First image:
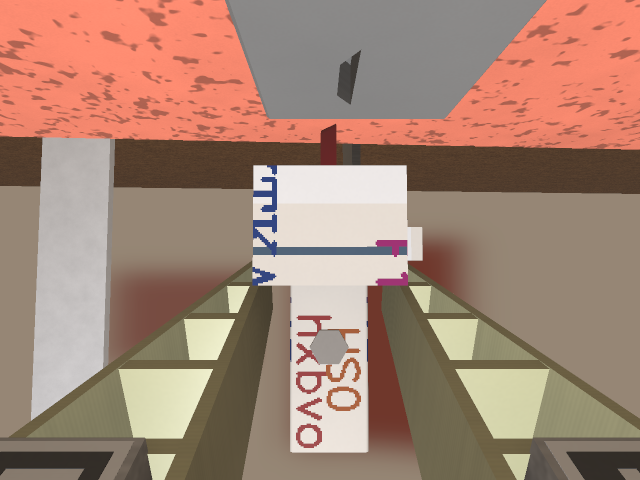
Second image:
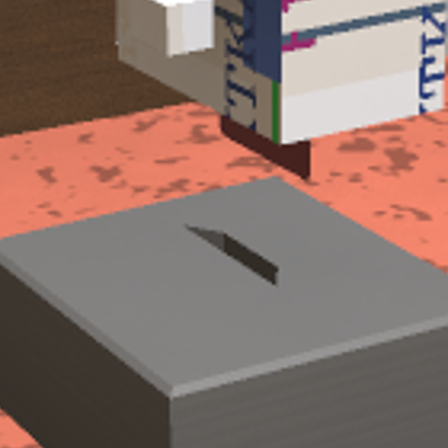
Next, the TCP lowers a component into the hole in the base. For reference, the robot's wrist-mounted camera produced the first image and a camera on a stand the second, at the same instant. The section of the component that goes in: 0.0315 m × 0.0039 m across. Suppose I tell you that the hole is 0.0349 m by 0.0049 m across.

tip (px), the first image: (327, 141)
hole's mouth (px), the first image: (346, 81)
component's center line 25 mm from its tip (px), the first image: (327, 229)
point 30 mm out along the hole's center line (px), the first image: (347, 182)
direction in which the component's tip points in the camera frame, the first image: [0.00, -1.00, 0.05]
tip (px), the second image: (272, 155)
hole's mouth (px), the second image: (238, 252)
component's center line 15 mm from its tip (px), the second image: (272, 76)
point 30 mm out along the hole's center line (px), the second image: (238, 97)
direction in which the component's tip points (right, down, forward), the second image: [0.06, 0.89, 0.45]
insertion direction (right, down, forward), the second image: [0.06, 0.89, 0.46]
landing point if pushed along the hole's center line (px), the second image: (272, 249)
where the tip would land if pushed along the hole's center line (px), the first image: (327, 77)
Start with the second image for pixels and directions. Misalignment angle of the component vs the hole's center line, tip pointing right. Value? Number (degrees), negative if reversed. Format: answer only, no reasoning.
0.3
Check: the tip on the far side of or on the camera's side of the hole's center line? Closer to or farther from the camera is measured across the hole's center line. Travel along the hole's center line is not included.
far side
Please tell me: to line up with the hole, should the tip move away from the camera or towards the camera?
towards
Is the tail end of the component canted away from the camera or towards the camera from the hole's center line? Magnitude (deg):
0.4 deg away
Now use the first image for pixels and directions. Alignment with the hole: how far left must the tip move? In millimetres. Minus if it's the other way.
-6
